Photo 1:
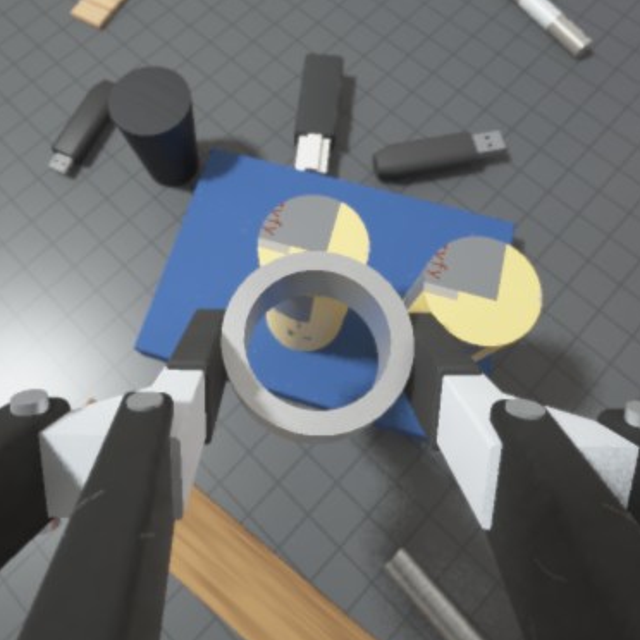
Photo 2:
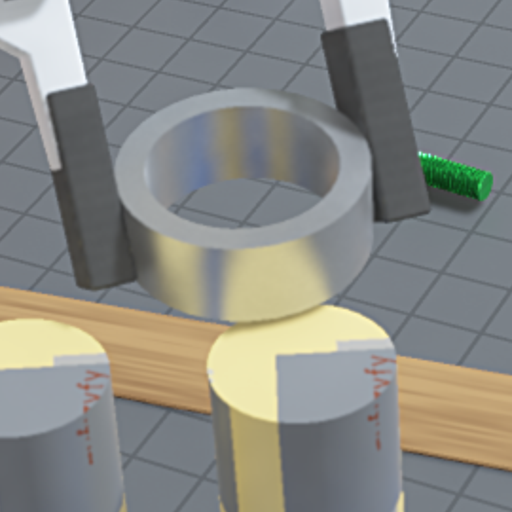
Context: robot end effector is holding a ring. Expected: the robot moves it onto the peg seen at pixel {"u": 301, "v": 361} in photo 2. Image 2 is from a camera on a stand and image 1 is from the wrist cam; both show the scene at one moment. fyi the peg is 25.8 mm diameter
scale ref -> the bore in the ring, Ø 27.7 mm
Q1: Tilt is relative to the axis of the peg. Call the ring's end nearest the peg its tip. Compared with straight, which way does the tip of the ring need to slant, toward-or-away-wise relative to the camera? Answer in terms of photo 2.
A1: Toward the camera
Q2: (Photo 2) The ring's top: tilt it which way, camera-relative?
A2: Away from the camera.
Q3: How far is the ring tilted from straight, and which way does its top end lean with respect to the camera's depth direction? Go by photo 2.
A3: 4.1 degrees, top end toward the camera
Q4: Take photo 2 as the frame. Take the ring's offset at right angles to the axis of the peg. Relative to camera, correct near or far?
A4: Near
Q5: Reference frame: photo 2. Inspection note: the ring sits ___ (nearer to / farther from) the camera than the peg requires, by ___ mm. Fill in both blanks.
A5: Farther from, 26 mm
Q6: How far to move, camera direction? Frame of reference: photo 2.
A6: 26 mm toward the camera.
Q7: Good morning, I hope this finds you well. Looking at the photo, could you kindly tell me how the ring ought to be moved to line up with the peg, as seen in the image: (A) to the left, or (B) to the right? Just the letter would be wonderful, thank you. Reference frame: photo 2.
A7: B
